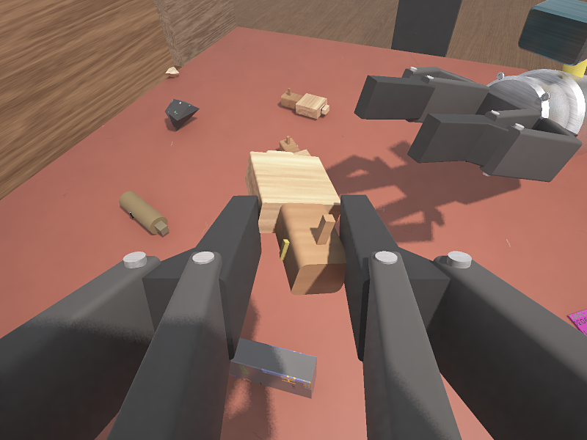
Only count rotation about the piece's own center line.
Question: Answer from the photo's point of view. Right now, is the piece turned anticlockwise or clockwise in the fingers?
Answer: clockwise
